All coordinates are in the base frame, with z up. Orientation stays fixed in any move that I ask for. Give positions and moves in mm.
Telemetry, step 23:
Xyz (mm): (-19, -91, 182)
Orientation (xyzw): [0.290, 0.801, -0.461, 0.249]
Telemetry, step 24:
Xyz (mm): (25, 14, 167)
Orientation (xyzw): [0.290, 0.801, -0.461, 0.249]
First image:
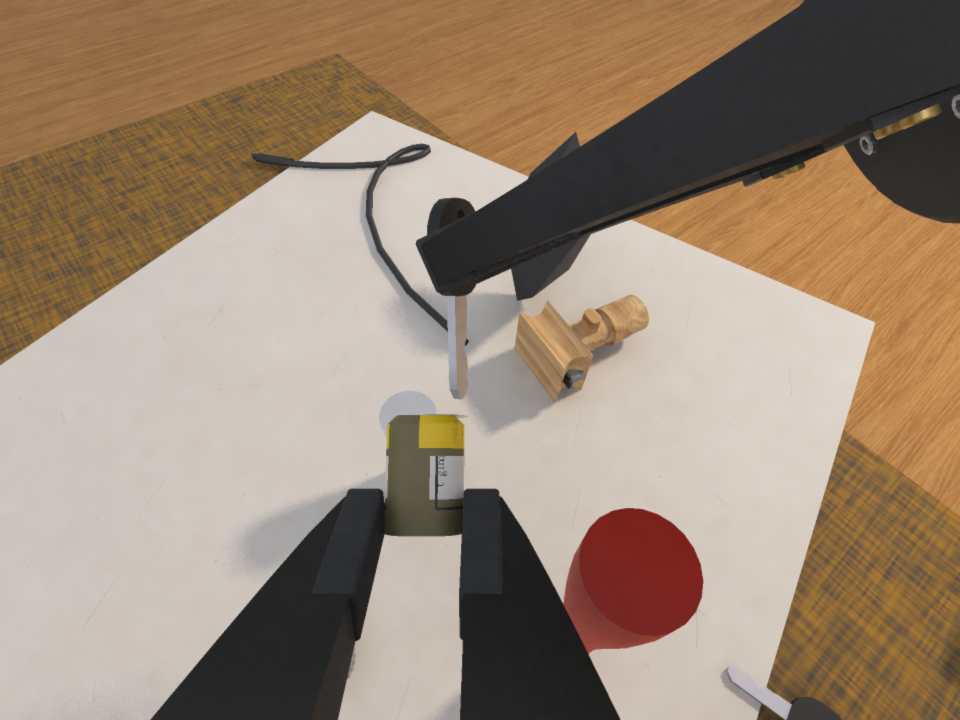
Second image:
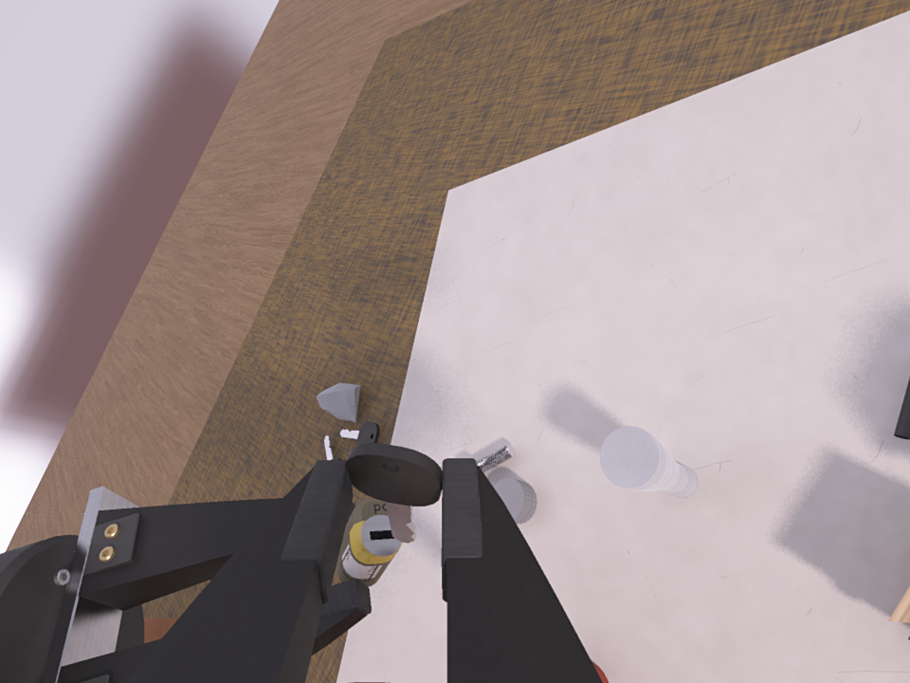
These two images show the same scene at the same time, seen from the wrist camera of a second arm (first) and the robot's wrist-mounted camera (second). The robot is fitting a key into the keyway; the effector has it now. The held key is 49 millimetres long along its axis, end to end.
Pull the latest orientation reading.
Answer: [0.290, 0.801, -0.461, 0.249]
